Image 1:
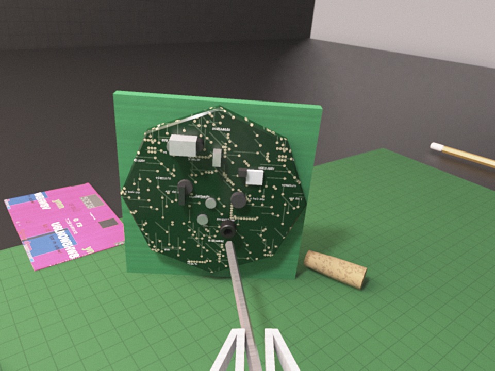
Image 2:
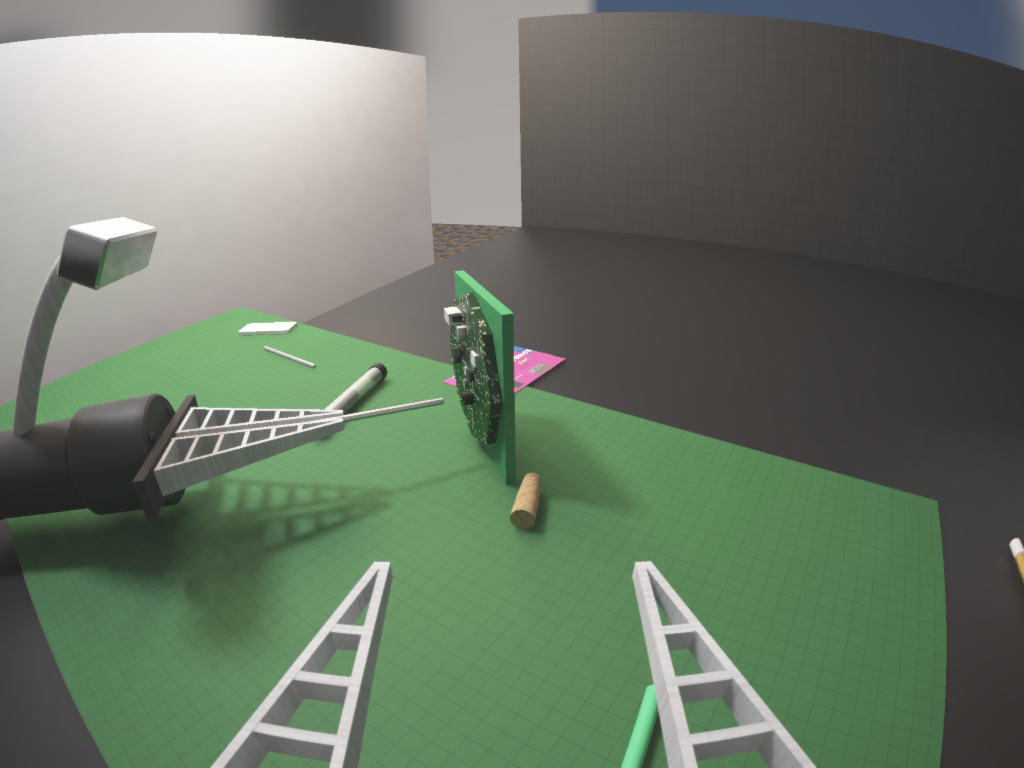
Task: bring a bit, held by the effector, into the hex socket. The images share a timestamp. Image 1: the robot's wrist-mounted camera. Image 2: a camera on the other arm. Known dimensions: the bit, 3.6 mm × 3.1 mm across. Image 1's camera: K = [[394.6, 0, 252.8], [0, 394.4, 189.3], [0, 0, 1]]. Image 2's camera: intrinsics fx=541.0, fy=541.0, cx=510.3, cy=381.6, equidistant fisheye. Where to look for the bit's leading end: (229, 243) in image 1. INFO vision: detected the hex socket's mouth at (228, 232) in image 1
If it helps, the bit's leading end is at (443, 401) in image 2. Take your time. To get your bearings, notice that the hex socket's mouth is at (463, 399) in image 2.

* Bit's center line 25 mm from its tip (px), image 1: (236, 278)
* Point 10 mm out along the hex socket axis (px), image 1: (227, 244)
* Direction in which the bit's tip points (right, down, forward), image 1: [-0.16, -0.41, 0.90]
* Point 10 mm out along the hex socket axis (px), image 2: (445, 402)
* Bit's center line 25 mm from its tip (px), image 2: (398, 409)
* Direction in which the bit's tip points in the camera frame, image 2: [0.89, -0.16, 0.42]
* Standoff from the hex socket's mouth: 11.3 mm
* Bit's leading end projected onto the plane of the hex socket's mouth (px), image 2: (463, 397)
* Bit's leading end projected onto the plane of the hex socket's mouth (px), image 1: (229, 230)
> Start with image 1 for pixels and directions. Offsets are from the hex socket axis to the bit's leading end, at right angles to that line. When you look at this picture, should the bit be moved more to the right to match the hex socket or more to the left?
left
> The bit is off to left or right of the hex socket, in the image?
Right
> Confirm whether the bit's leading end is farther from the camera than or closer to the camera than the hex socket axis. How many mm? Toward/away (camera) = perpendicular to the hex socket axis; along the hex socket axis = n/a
1.3 mm closer
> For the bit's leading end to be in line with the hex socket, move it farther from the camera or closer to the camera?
Farther
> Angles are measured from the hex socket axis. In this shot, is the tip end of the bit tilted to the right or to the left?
It's tilted to the left.
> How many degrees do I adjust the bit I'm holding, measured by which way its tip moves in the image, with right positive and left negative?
7°
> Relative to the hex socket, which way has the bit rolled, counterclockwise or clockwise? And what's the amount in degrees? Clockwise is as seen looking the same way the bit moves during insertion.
Hard to tell from this view: probably between 25° clockwise and 12° counterclockwise. A closer look or another angle would help.
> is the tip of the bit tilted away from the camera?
yes
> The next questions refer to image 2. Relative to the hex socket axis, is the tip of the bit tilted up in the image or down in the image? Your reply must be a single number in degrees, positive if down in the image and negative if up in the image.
-1
